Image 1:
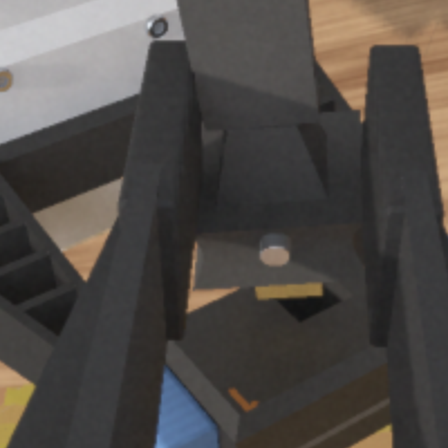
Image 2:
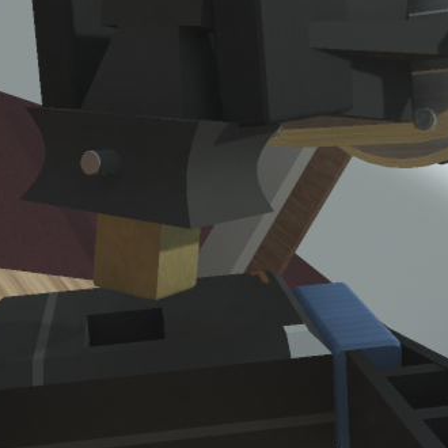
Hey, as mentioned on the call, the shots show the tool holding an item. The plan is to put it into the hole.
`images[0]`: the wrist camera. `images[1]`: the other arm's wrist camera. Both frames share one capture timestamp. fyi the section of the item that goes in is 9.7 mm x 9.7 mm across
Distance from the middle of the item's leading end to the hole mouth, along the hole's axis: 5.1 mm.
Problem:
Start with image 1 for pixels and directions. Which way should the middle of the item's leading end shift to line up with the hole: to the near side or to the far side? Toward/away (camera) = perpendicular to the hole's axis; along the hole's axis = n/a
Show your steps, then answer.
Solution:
Image 1: tip at (290, 273), hole at (307, 291)
Image 2: tip at (145, 286), hole at (124, 326)
Let g be the gap along the axis, d the offset away from image 1's camera, and s the offset to the right in image 1
s ≈ -2.5 mm
In image 1 it looks 2.8 mm out along the axis: 0.76 g + 0.65 d + 0.01 s = 2.8
In image 2 it looks 4.7 mm out along the axis: 0.92 g - 0.32 d + 0.23 s = 4.7
Solving: g = 5.2 mm, d = -1.7 mm
=> far side
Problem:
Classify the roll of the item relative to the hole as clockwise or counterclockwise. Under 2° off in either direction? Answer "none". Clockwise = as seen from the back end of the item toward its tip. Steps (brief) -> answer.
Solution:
Across its tip, its midline runs from (260, 275) to (320, 271)
Matched to the hole, that would run from (265, 288) to (314, 258)
So it's rolled about 36° clockwise
=> clockwise
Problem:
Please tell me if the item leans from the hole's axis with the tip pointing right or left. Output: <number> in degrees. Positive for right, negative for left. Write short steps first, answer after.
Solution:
Tip at (290, 273)
30 mm back along its center line: (265, 127)
If it were straight, that would be at (281, 103)
The difference has a component of 16.3 px left
At about 7.45 px/mm, that's 16.3 / 7.45 = 2.2 mm
Its back end leans asin(2.2 / 30) = 4° that way, so its tip points right
=> 4
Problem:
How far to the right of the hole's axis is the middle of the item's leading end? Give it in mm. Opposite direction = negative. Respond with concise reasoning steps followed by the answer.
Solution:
Tip at (290, 273), hole at (307, 291)
Gap along the axis ≈ 5.1 mm
Pushed straight in, it lands at (291, 299)
Its miss has a component of 16.4 px left
Scale that way ≈ 6.44 px/mm
Offset = 16.4 / 6.44 = 2.5 mm
=> -2.5
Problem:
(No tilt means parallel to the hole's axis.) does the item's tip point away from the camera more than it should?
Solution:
yes
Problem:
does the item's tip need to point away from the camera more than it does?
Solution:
no
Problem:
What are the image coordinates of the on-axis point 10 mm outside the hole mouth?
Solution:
(305, 240)
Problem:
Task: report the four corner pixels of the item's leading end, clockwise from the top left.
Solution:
(261, 253), (319, 249), (320, 295), (259, 299)
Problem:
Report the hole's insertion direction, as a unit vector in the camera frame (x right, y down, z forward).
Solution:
[0.07, 0.81, 0.58]
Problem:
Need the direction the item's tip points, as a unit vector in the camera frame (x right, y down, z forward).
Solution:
[0.15, 0.69, 0.71]
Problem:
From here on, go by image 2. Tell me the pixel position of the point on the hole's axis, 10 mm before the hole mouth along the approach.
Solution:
(118, 253)
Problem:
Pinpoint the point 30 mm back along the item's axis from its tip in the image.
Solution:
(161, 54)
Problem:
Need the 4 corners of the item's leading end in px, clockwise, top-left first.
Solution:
(95, 286), (135, 274), (193, 287), (155, 300)
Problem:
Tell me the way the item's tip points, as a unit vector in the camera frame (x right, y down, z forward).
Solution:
[-0.07, 1.00, 0.06]
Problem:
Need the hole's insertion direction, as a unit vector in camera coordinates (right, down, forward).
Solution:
[0.07, 0.98, 0.17]
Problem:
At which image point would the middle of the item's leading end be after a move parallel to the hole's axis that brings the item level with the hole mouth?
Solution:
(148, 324)
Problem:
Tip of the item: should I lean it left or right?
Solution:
Right.
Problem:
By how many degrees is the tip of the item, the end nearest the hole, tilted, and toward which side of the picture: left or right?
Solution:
9° to the left
